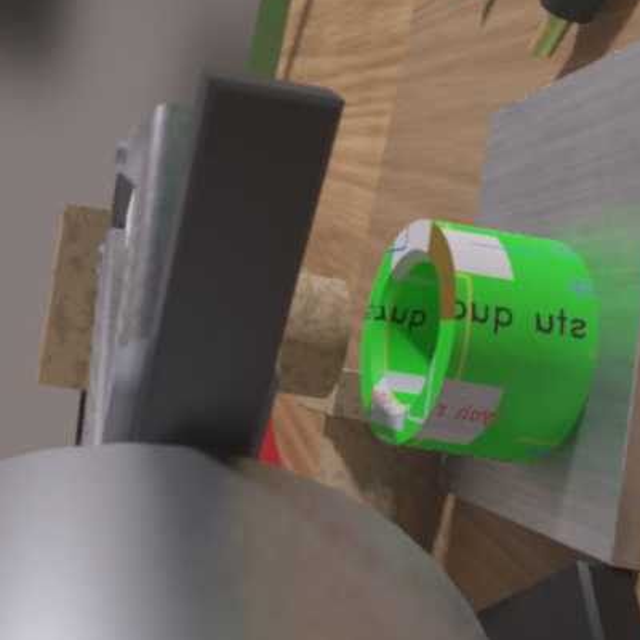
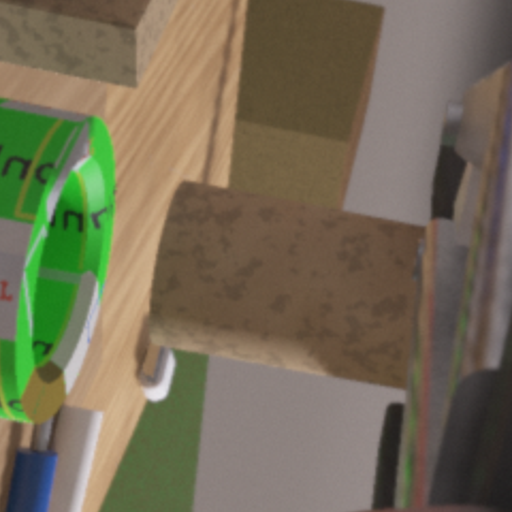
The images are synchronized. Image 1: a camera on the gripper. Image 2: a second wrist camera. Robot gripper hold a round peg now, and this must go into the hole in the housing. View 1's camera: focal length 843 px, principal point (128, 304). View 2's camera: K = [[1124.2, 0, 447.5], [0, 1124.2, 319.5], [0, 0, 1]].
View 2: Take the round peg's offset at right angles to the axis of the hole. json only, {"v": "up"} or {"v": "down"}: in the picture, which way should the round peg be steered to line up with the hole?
{"v": "down"}

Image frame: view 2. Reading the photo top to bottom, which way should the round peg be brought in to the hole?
Toward the bottom

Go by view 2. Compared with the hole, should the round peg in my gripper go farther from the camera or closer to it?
It should go farther from the camera.

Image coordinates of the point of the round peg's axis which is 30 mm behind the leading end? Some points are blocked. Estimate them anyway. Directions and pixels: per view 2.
(374, 300)

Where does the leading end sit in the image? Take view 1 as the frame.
(329, 339)

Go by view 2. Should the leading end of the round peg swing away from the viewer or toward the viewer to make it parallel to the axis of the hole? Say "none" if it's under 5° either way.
none

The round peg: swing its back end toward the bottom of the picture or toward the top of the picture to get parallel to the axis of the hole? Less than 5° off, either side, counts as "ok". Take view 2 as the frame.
ok

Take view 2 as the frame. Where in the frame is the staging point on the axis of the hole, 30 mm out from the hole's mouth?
(275, 308)

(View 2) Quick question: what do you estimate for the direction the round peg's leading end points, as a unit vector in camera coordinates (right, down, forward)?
[-0.98, -0.18, -0.08]

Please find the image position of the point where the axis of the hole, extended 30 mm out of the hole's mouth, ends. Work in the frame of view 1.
(256, 308)

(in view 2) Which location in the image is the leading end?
(170, 262)

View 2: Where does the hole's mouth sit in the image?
(71, 270)

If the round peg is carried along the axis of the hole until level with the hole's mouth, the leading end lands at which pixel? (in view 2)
(73, 243)

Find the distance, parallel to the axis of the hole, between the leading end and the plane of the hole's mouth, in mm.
14 mm

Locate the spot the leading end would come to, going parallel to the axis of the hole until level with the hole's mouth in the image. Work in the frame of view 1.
(396, 349)

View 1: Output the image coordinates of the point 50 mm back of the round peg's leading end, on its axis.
(83, 301)

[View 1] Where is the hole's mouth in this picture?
(402, 331)

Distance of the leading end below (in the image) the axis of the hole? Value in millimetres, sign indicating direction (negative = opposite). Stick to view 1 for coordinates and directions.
4

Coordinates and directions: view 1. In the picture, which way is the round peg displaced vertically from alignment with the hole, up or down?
Down
